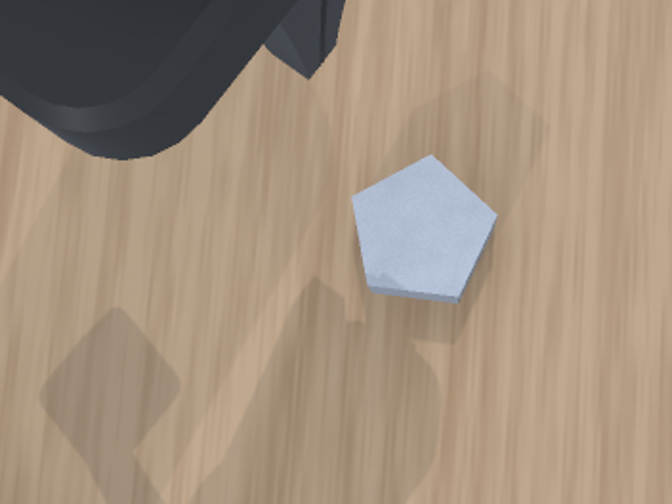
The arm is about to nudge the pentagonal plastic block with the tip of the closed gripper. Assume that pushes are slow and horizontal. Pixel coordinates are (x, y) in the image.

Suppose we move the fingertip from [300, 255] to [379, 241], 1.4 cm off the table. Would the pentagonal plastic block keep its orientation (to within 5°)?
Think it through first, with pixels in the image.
In the image, it goes mostly right.
The center of mass is at [422, 234].
The push's line passes through the center of mass.
Pushing right, through the center of mass, slides it with almost no turn.
Answer: Yes.
